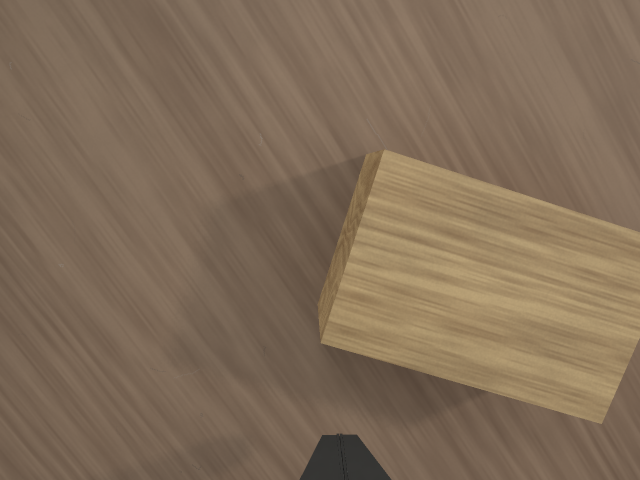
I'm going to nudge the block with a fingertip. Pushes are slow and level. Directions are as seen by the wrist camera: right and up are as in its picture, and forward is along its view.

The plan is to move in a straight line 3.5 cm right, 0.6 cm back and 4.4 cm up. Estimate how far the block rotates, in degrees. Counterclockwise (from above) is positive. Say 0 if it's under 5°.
0

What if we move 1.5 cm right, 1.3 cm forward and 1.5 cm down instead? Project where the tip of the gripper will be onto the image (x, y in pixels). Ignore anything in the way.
[376, 467]

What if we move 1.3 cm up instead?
[339, 407]
